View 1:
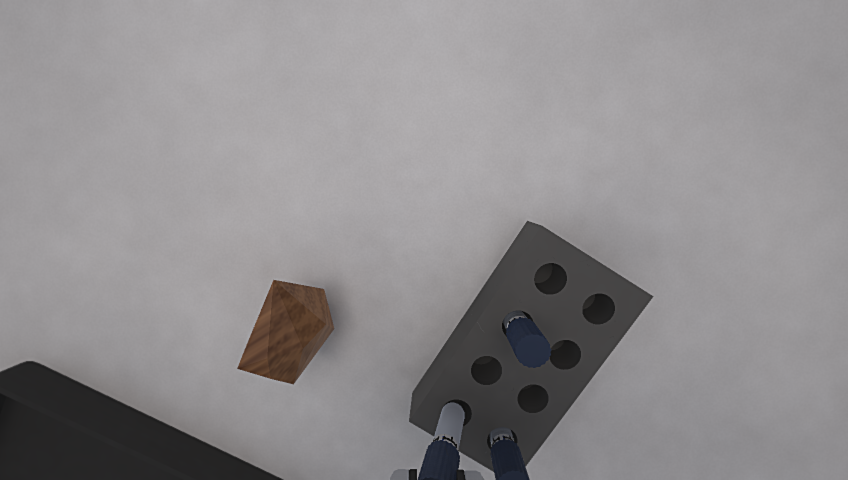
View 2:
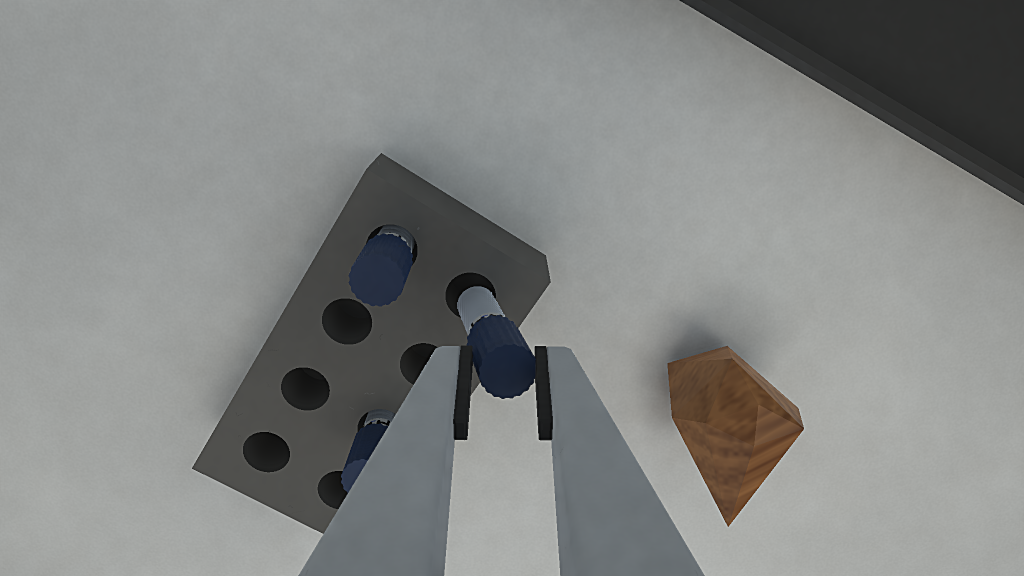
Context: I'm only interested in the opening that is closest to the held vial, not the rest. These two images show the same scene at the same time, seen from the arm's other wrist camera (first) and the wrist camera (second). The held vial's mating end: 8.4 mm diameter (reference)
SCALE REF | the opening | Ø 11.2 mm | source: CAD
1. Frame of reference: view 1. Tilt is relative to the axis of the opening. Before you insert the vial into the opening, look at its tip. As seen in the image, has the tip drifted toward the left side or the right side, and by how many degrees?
The right side, 11 degrees
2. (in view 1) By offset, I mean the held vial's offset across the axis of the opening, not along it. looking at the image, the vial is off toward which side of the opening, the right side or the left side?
the left side
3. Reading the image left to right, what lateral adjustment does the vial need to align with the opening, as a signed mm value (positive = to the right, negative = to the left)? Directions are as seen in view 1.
+1.0 mm
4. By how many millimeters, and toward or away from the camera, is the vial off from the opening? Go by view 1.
1.3 mm toward the camera.
